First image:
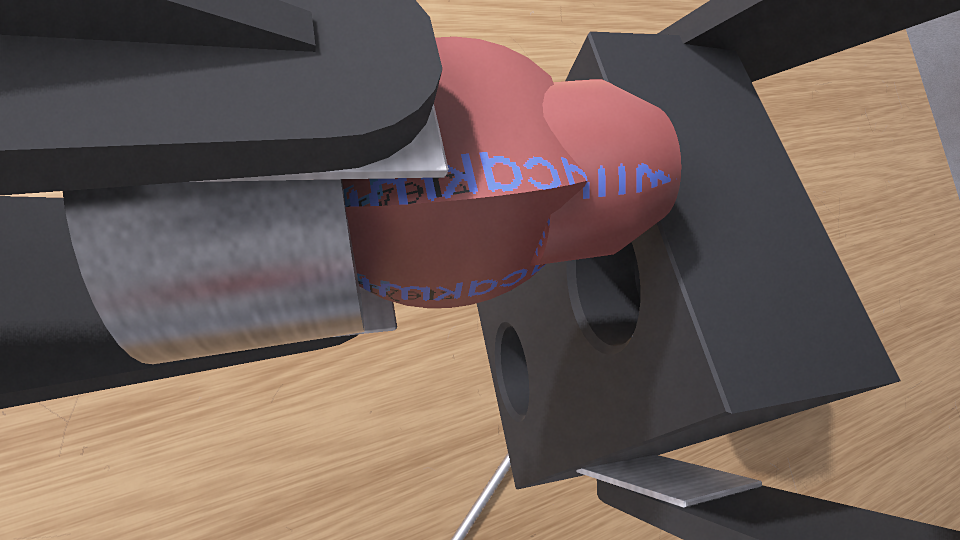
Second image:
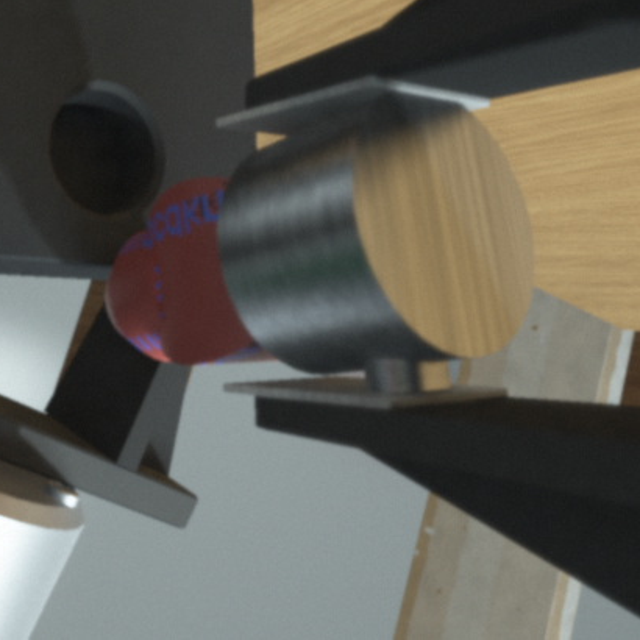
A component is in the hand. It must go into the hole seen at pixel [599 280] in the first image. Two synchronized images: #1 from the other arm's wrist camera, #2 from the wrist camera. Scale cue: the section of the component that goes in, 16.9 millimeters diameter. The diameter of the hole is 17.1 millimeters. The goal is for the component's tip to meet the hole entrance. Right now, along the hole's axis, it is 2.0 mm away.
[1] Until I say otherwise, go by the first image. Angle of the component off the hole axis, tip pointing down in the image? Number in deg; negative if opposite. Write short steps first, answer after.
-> Tip at (650, 164)
30 mm back along its center line: (343, 196)
If it were straight, that would be at (341, 175)
The difference has a component of 18.0 px down in the image
At about 11.6 px/mm, that's 18.0 / 11.6 = 1.6 mm
Its rear end leans asin(1.6 / 30) = 3° that way, so its tip points up in the image
Final answer: -3

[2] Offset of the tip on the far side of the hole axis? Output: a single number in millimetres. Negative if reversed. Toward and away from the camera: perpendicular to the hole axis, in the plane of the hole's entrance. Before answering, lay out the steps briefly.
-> The first image: tip at (650, 164), hole at (599, 280)
The second image: tip at (141, 300), hole at (108, 150)
Let g be the gap along the axis, d the offset away from the first image's camera, and s the offset downward in the first image
s ≈ -12.6 mm
In the first image it looks -6.2 mm out along the axis: 0.88 g + 0.47 d + 0.04 s = -6.2
In the second image it looks 19.8 mm across the axis (down is positive): -0.65 d - 0.76 s = 19.8
Solving: g = 1.9 mm, d = -15.7 mm
Final answer: -15.7

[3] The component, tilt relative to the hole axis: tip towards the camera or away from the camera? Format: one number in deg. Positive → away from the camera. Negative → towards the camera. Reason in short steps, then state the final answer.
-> If it were straight, the component would be seen about 57° from end-on
It's seen about 62° from end-on
Its rear end leans 62 - 57 = 5° away from the camera, so its tip points towards the camera
Final answer: -5
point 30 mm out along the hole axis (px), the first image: (361, 304)
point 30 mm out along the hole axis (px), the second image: (266, 97)
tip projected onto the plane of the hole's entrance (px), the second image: (132, 301)
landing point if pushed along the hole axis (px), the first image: (667, 163)

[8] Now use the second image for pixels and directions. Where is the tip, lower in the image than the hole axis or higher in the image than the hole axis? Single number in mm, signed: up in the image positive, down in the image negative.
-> -20.2

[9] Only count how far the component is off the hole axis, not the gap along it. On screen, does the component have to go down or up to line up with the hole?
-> Up
